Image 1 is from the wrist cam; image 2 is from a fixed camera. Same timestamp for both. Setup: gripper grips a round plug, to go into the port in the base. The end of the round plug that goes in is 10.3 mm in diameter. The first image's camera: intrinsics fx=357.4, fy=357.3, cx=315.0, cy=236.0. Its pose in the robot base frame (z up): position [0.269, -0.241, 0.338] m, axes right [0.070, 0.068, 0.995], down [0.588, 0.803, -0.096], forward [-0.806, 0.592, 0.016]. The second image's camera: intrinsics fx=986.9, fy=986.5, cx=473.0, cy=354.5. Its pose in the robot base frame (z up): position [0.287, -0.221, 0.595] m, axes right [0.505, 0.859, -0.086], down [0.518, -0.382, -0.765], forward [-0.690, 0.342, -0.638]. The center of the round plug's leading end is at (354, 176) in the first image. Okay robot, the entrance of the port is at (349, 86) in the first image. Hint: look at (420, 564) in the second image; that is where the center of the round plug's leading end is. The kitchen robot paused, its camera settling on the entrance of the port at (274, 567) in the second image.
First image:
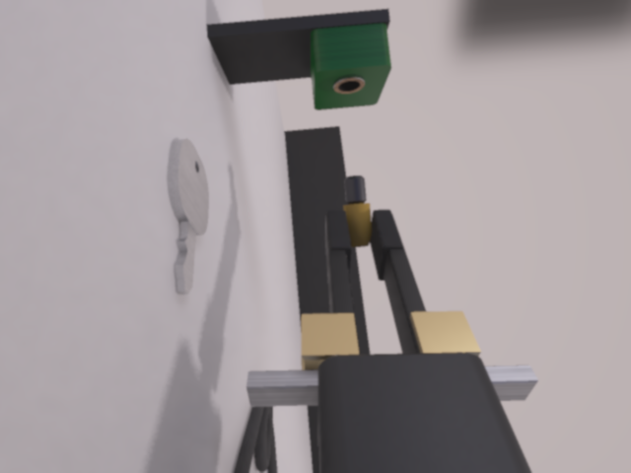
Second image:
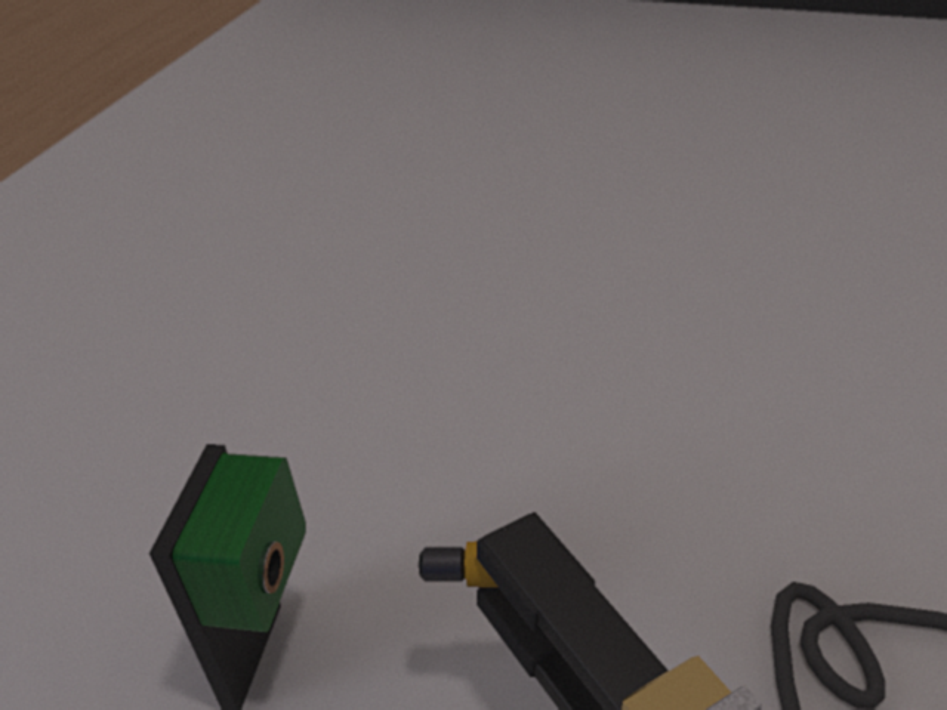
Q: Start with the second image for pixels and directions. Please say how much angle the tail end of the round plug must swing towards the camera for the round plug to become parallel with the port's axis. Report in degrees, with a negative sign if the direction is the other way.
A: 4

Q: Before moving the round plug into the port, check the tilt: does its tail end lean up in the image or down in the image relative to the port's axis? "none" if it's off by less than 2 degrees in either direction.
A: Up

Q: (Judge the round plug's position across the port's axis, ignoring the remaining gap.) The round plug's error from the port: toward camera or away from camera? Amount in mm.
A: Away from camera, 5.2 mm.

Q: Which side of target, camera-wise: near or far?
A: Far.

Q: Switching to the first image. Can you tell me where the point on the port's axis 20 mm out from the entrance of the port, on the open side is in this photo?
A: (353, 126)

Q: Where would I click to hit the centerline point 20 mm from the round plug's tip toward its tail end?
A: (357, 216)

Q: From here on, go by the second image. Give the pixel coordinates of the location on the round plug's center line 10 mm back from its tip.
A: (453, 564)

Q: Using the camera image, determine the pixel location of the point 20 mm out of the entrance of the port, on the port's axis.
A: (338, 573)

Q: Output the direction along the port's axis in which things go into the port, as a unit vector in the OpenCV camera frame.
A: [-0.98, -0.05, 0.19]

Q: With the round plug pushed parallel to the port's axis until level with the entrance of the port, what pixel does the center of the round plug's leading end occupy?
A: (282, 552)

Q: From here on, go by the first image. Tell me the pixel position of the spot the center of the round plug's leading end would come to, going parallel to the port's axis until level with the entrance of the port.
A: (345, 93)
